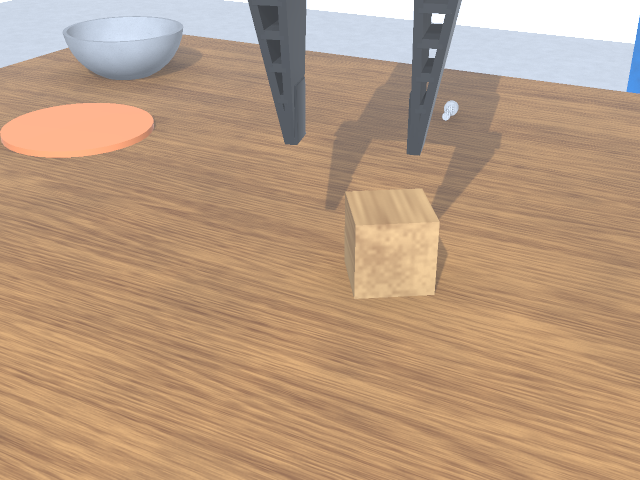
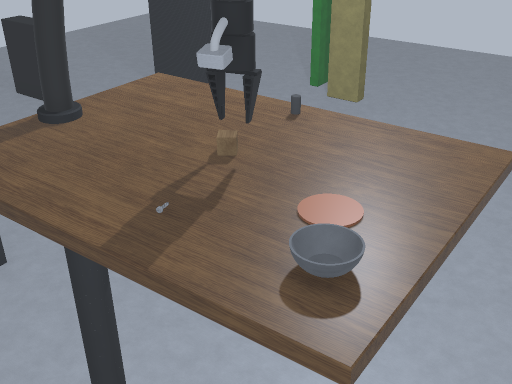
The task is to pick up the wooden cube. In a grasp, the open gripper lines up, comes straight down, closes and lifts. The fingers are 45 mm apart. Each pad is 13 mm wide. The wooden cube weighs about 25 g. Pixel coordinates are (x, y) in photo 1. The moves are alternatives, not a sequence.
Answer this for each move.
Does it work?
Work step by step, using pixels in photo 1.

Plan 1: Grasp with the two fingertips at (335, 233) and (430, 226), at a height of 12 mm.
Way in: clear.
The fingers overlap it by 22 mm from their tips.
Width at the pads: 34 mm
Once gripped, the pads press on it head-on.
Weight: about 25 g
Center of mass: (389, 242), 17 mm horizontally from the middle of where it's gripped
The pads can hold that.
Answer: Yes.

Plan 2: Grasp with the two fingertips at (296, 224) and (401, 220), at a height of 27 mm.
Way in: a finger hits the wooden cube at (405, 213).
Answer: No.

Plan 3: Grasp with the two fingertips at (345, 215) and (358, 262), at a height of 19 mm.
Way in: clear.
The fingers overlap it by 15 mm from their tips.
Width at the pads: 34 mm
Once gripped, the pads press on it head-on.
Weight: about 25 g
Center of mass: (389, 242), 15 mm horizontally from the middle of where it's gripped
The pads can hold that.
Answer: Yes.

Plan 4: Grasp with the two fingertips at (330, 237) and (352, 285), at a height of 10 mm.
Way in: clear.
The fingers overlap it by 24 mm from their tips.
Width at the pads: 34 mm
Once gripped, the pads press on it head-on.
Weight: about 25 g
Center of mass: (389, 242), 17 mm horizontally from the middle of where it's gripped
The pads can hold that.
Answer: Yes.

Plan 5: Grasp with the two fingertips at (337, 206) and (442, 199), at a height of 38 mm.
Way in: clear.
Between the pads: nothing. They close 3 mm short of it.
Answer: No.

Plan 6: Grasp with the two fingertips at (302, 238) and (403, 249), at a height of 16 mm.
Way in: a finger hits the wooden cube at (404, 217).
Answer: No.
